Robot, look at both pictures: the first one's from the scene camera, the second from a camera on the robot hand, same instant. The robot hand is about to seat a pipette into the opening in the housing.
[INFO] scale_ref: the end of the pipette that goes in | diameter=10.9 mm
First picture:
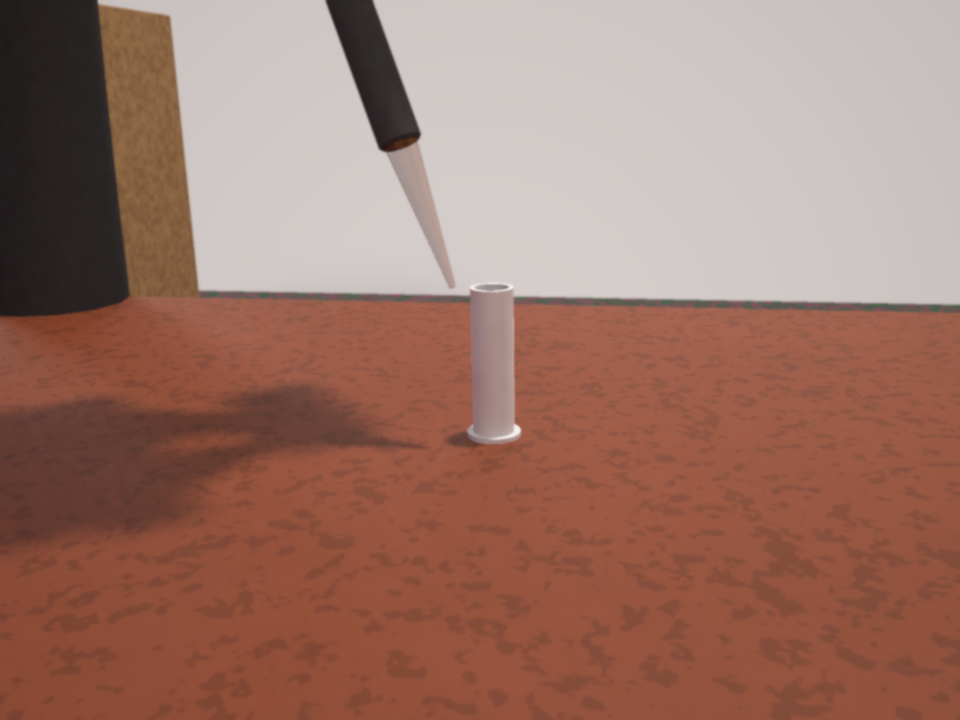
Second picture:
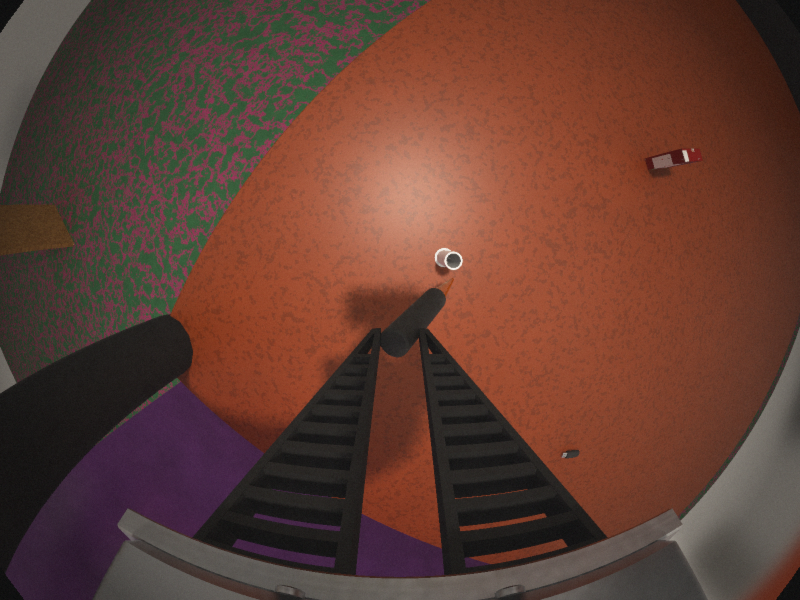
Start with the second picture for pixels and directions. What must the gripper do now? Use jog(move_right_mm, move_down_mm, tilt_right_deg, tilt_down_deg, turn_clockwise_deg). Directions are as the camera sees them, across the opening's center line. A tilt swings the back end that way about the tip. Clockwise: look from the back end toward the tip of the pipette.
jog(0.5, -14.3, 23, -8, 0)
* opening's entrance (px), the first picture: (491, 287)
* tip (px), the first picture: (452, 287)
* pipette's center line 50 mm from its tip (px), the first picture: (400, 141)
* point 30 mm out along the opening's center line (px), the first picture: (490, 195)
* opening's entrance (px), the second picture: (453, 260)
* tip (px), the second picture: (452, 279)
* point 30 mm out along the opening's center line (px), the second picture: (461, 263)
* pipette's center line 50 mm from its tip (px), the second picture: (434, 298)
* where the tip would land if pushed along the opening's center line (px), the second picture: (452, 278)
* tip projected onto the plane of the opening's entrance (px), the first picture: (452, 292)
